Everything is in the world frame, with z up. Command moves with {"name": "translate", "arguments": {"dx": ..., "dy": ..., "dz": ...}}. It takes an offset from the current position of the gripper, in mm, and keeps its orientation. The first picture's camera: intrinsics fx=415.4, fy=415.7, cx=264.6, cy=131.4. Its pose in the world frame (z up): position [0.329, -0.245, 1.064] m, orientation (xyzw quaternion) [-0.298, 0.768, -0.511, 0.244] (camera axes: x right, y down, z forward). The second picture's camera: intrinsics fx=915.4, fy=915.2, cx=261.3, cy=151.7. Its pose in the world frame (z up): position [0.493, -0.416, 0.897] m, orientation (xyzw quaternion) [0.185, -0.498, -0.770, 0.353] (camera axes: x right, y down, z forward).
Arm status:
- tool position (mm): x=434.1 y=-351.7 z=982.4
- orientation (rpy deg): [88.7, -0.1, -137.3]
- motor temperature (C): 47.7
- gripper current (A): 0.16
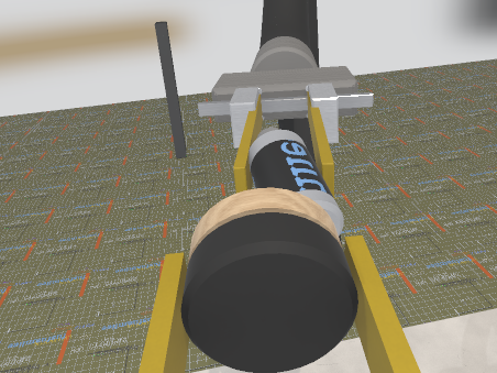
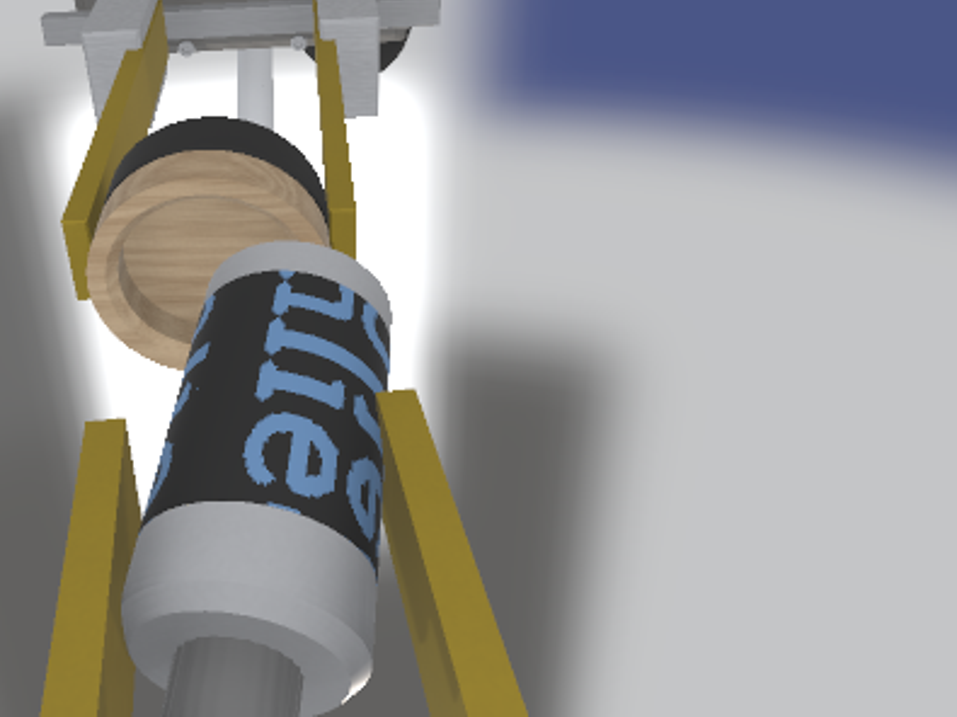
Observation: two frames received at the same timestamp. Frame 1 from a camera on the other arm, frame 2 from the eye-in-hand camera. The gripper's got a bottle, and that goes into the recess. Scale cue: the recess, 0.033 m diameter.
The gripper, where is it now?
x=434.1 y=-351.7 z=982.4
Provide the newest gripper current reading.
0.16 A
